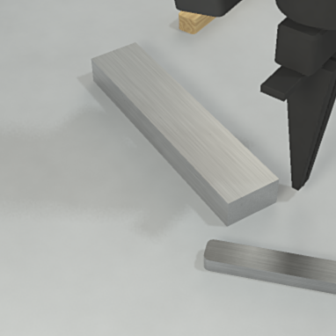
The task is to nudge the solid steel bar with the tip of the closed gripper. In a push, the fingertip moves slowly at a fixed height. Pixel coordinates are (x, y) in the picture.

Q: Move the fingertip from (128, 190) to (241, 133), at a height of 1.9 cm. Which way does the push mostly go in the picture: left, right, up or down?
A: right

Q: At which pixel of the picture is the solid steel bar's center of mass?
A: (176, 124)

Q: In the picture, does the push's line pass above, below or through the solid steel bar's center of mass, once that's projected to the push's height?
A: Below it

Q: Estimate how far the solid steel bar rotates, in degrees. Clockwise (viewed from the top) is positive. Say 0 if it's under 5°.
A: -31
